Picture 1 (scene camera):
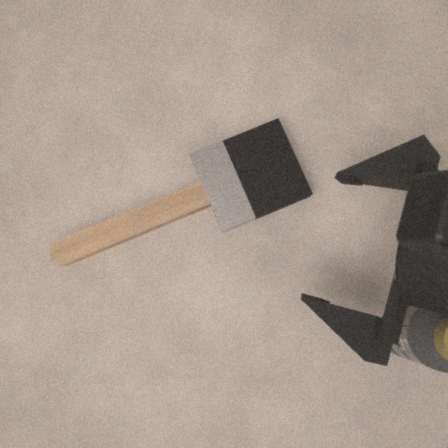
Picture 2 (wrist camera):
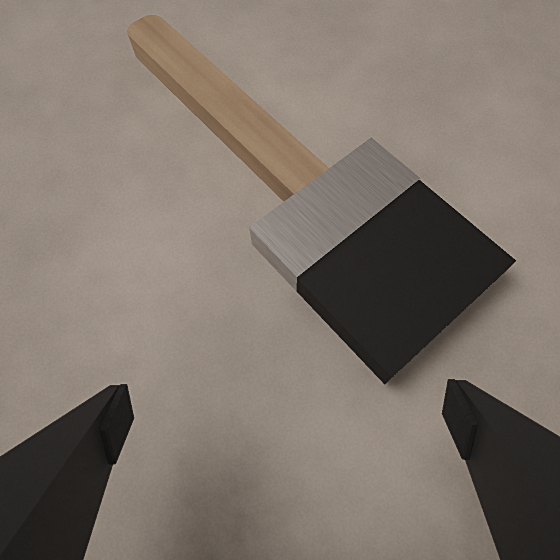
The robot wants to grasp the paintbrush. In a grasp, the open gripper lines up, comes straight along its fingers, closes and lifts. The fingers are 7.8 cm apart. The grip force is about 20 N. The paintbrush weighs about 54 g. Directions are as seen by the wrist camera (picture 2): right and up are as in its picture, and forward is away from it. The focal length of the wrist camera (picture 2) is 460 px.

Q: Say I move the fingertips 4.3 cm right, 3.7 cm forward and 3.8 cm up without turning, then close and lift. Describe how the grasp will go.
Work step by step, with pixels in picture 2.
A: Open fingertips: [298, 256] and [535, 251]
Their height above the table: 2.0 cm
Way in: clear.
Between the pads: nothing. They close 0.5 cm short of it.
Answer: The fingers miss it, and close on air.

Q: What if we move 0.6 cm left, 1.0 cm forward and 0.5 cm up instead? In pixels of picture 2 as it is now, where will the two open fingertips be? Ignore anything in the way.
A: [120, 371] and [408, 366]

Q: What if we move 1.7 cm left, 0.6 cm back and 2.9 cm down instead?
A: [51, 529] and [381, 525]

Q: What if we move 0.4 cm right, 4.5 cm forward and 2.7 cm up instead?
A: [185, 289] and [410, 285]

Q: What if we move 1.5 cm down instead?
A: [131, 458] and [443, 454]
